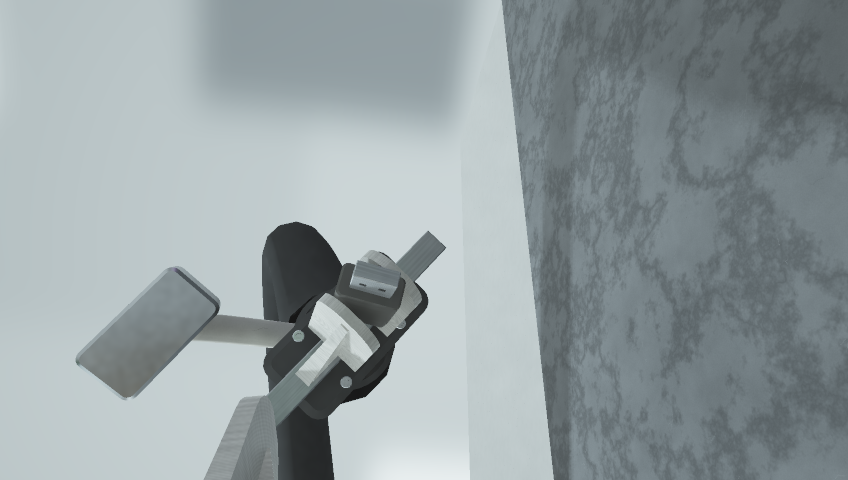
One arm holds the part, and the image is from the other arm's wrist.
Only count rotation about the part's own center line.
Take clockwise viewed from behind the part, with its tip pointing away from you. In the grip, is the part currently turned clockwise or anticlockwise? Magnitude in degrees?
clockwise, 29 degrees

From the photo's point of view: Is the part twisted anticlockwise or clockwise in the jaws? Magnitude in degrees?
anticlockwise, 29 degrees

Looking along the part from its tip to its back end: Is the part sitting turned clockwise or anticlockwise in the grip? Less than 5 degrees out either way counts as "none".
anticlockwise

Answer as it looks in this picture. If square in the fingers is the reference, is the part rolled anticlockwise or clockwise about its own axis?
anticlockwise
